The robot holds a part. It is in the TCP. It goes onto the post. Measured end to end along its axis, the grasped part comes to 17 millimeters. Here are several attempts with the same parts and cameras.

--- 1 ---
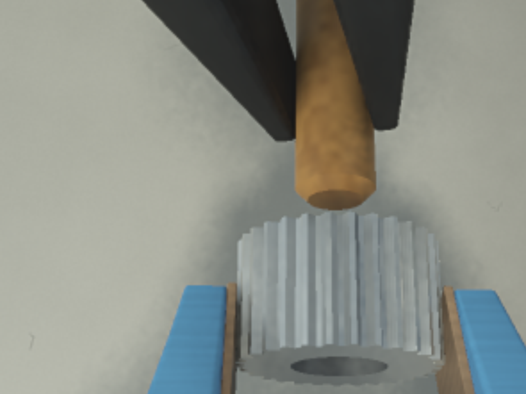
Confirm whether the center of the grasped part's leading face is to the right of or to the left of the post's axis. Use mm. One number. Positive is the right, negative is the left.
0.1
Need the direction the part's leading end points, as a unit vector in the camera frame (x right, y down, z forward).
[0.02, -0.92, 0.39]

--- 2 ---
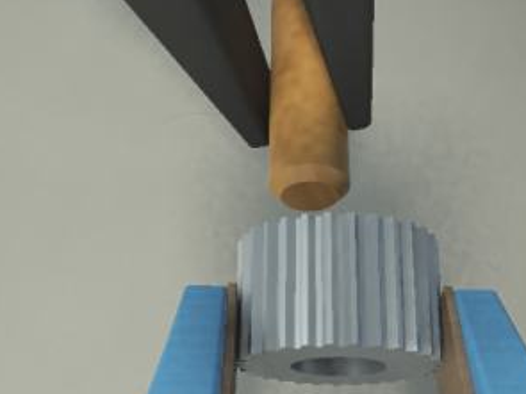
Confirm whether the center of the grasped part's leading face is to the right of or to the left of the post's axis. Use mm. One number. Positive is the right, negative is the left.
3.8
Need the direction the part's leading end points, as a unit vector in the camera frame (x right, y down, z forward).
[0.02, -0.92, 0.38]

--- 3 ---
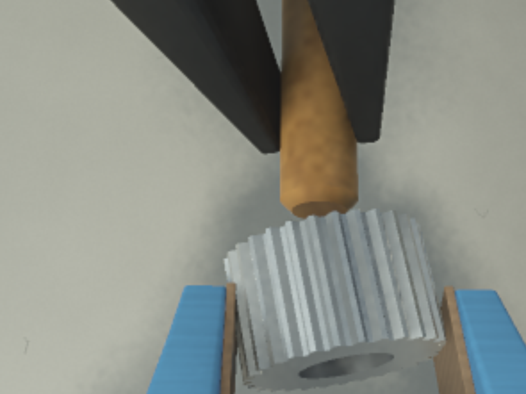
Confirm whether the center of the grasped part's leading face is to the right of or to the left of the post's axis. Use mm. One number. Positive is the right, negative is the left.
0.3
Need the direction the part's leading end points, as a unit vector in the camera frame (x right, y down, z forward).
[-0.17, -0.91, 0.38]

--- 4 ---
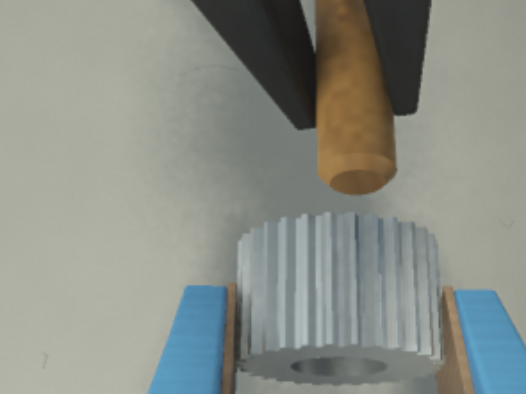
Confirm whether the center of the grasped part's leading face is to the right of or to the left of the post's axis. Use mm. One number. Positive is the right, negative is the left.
-3.2
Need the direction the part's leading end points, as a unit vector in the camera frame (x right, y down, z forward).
[0.02, -0.92, 0.38]

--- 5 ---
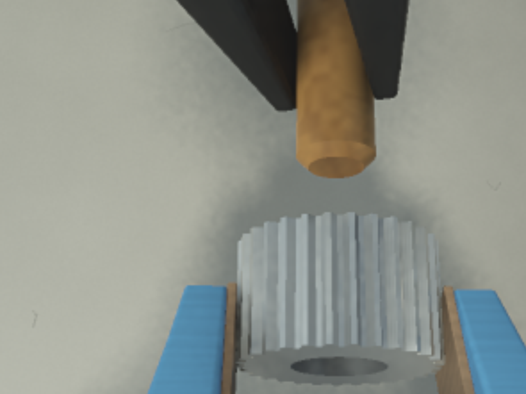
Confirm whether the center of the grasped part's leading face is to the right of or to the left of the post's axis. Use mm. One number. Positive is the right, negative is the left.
0.0
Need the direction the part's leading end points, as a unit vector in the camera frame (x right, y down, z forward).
[0.02, -0.92, 0.38]

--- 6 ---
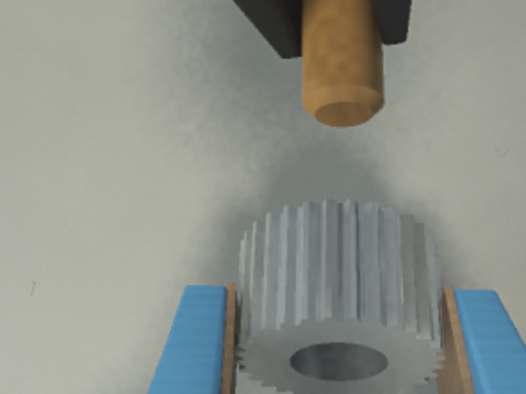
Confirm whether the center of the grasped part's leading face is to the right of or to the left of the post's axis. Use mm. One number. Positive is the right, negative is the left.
-1.1
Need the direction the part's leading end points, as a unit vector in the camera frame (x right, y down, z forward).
[0.04, -0.83, 0.56]

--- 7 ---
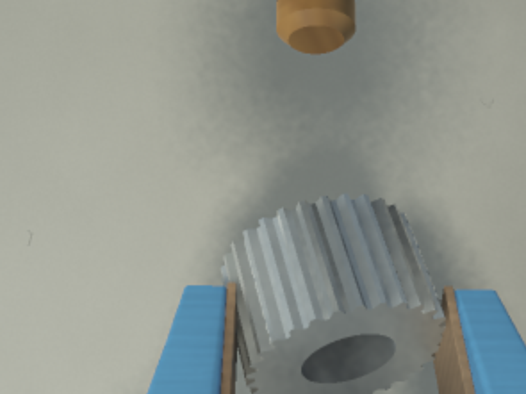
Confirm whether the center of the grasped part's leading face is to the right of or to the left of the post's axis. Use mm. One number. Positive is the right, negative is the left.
-0.2
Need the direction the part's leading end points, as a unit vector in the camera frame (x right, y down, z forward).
[-0.22, -0.77, 0.60]

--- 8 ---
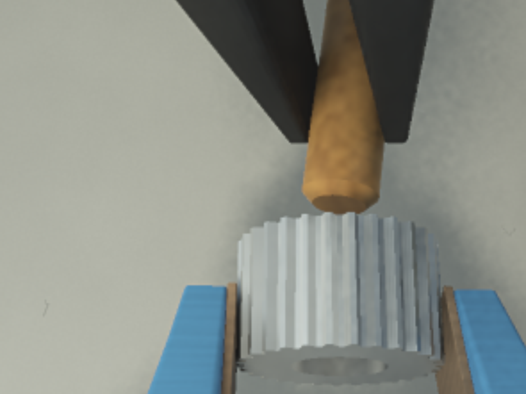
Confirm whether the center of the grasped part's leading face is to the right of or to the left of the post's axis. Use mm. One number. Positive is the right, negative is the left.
0.4
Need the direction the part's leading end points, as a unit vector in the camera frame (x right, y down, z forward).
[0.02, -0.92, 0.38]
